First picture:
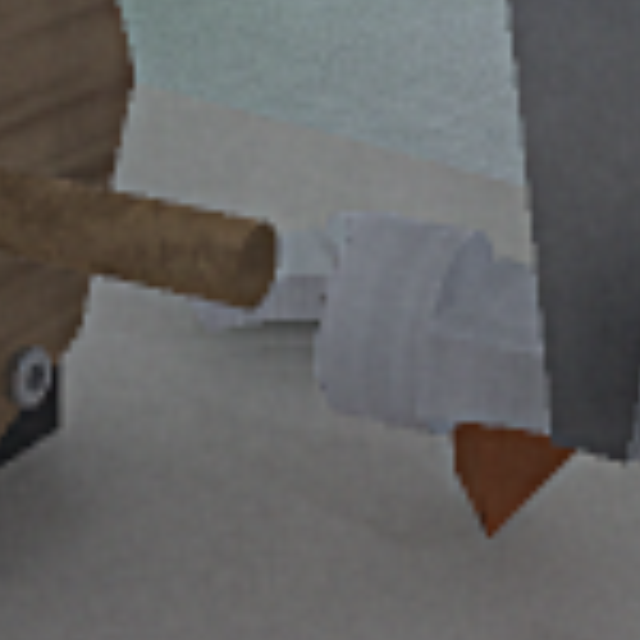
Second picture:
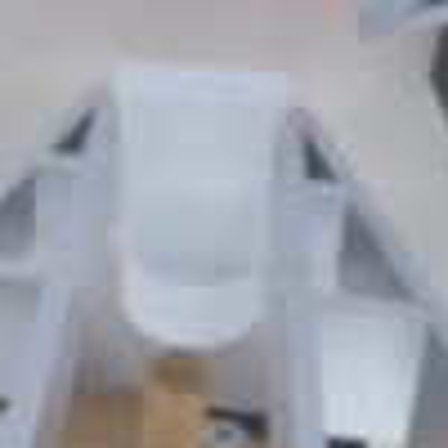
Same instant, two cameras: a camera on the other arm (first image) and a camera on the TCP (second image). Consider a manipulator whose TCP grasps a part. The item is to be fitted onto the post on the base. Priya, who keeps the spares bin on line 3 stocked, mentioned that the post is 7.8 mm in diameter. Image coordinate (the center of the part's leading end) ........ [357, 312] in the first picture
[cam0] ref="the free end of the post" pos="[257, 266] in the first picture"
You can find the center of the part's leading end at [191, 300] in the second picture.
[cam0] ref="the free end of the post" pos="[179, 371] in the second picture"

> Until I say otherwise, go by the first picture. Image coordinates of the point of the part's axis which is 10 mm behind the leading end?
[469, 335]

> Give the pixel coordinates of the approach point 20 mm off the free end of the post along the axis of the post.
[472, 314]

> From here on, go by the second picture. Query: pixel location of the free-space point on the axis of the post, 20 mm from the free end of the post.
[192, 243]

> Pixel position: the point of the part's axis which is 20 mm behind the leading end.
[197, 165]

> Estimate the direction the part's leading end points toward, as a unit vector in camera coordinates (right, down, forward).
[-0.03, 0.90, 0.44]

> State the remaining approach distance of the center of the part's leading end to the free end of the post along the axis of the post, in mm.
10.0 mm

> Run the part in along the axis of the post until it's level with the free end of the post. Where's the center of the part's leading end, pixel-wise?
[185, 361]

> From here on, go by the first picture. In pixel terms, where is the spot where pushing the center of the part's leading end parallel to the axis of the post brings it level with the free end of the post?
[253, 288]

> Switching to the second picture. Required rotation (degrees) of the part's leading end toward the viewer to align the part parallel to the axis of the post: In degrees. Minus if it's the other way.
0

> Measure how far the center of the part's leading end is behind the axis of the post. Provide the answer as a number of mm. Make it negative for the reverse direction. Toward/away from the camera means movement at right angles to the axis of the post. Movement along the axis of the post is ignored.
1.9

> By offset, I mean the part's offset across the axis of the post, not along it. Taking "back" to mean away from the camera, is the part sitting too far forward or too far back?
too far back

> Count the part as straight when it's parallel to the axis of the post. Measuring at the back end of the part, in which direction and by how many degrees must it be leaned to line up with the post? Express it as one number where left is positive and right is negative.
-3°
